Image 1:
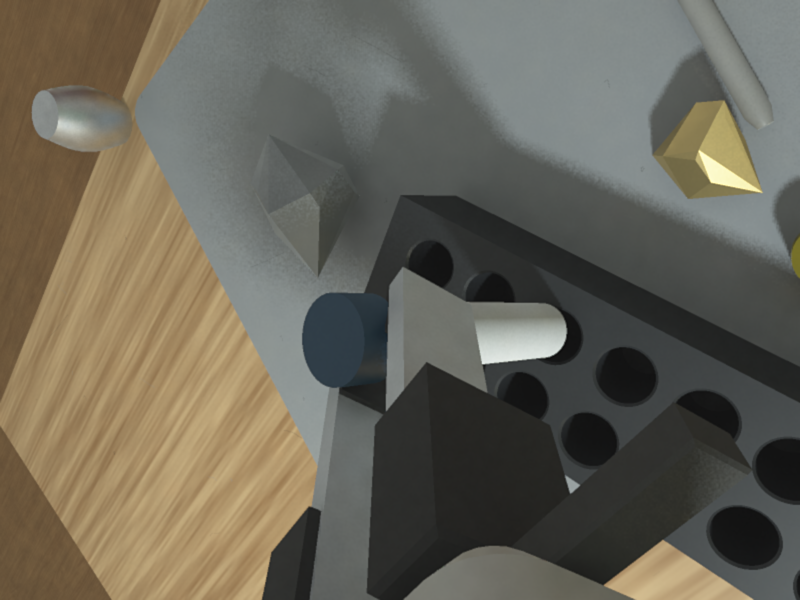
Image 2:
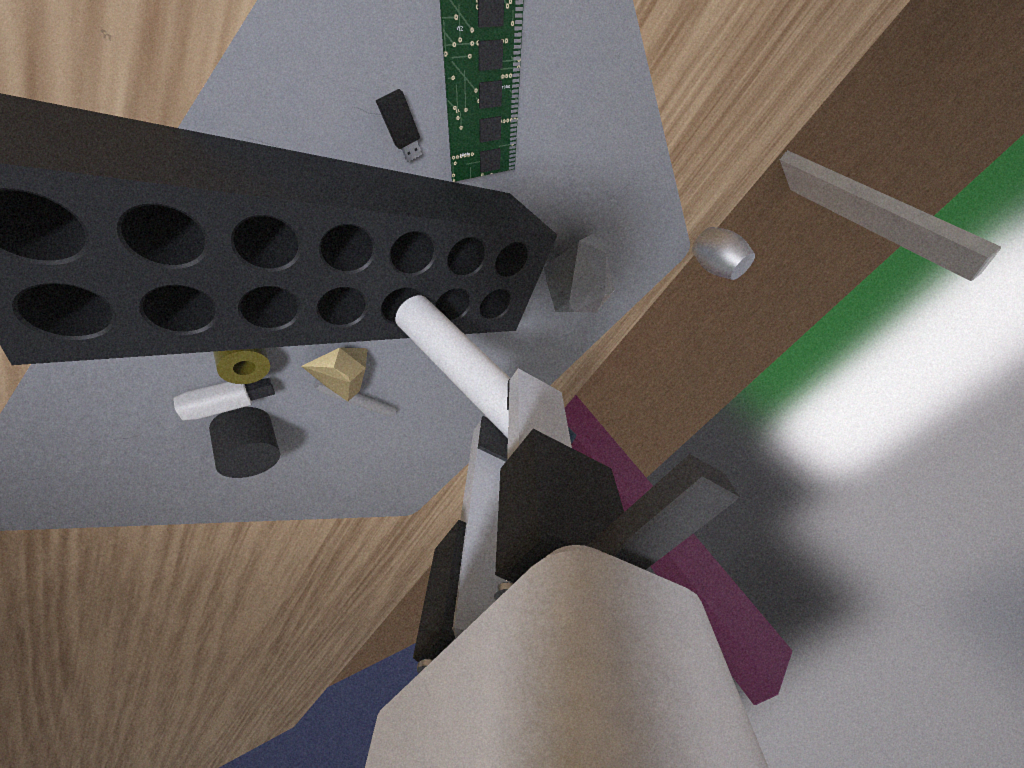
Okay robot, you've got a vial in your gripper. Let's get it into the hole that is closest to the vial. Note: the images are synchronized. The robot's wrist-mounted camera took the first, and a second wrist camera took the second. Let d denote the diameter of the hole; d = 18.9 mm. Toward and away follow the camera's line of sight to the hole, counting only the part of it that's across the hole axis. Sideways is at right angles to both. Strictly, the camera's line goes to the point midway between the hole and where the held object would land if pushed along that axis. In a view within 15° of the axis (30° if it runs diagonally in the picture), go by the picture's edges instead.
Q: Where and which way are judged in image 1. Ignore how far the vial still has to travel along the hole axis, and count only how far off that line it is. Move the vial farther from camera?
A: No
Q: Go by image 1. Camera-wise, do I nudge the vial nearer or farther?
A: nearer
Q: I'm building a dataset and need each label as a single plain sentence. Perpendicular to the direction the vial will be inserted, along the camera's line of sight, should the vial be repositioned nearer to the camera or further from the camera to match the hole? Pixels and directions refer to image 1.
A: It should be repositioned nearer to the camera.
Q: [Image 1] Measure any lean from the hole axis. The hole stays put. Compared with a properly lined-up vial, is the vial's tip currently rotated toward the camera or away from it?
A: The tip is rotated 6.0° toward the camera.
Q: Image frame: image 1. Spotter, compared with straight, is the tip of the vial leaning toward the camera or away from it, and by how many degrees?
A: Toward the camera, 6.0°
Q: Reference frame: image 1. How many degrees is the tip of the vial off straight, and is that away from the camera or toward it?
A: 6.0°, toward the camera
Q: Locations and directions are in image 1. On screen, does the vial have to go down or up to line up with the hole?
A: Down
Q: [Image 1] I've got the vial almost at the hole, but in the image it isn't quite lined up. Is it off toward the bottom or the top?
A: top
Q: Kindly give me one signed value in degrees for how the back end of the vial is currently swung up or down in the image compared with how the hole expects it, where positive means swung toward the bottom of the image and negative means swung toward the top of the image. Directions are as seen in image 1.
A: -13.3°
